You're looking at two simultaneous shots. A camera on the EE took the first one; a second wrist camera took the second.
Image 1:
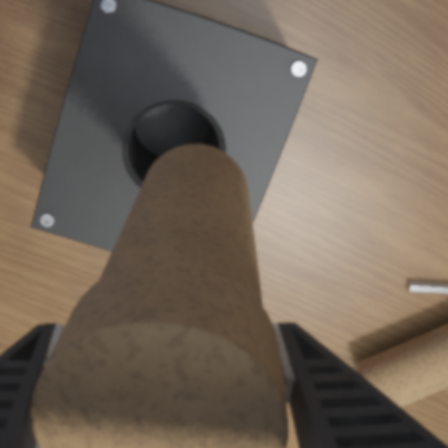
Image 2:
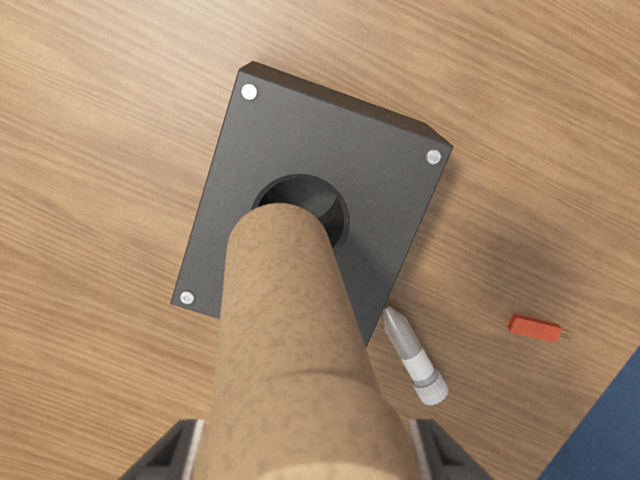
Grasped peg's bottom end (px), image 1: [195, 196]
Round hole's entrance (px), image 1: [174, 151]
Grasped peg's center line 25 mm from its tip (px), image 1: [191, 226]
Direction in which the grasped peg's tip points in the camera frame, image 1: [0.13, -0.41, 0.90]
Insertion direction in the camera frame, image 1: [0.03, -0.44, 0.90]
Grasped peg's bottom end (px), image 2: [278, 252]
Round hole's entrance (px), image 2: [299, 222]
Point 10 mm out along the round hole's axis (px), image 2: [299, 232]
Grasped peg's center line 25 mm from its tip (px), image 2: [283, 291]
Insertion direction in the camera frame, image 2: [-0.02, -0.35, 0.94]
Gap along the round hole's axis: 37.2 mm
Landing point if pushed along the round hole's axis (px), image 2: [284, 213]
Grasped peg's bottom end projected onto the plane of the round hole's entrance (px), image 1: [190, 160]
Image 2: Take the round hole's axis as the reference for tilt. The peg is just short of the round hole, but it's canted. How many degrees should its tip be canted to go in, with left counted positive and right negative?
-5.6°
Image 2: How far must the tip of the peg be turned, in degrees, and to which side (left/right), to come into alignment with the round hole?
5.6 degrees, right
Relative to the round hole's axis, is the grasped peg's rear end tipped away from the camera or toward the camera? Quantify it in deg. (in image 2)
1.2° away
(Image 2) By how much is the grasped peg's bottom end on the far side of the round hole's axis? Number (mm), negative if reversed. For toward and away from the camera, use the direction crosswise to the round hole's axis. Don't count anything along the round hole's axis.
-2.9
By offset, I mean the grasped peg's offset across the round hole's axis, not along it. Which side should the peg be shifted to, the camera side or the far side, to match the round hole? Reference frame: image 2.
The far side, 2.9 mm.
